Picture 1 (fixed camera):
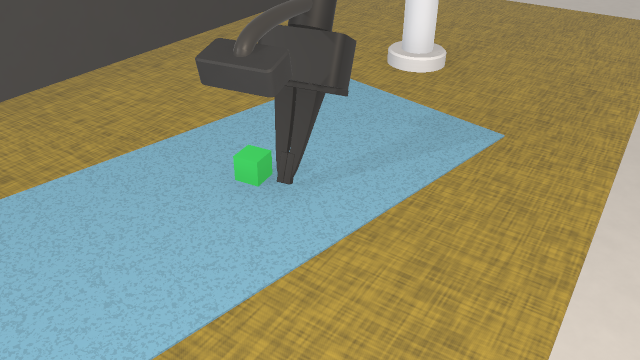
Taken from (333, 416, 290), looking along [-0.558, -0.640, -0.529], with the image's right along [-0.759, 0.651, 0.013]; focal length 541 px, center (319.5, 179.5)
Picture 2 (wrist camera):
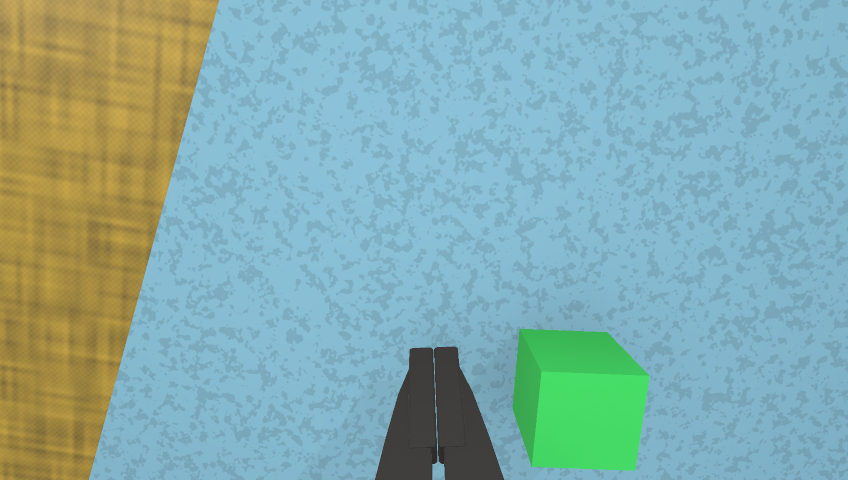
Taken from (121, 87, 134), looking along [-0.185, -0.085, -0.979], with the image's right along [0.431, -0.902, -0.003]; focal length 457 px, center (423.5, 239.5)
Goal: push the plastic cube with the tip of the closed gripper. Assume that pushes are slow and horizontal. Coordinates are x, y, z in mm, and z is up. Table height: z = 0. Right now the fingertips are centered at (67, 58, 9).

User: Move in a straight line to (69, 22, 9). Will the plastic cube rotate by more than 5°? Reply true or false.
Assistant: true

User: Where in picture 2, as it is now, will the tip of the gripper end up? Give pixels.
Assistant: (546, 397)

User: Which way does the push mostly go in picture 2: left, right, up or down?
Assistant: right

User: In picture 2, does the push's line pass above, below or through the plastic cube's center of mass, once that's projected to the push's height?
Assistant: Below it

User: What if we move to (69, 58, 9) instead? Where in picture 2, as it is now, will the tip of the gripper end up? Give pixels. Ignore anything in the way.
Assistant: (437, 348)

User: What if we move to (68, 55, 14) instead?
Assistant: (447, 365)

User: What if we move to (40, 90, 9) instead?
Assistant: (297, 389)
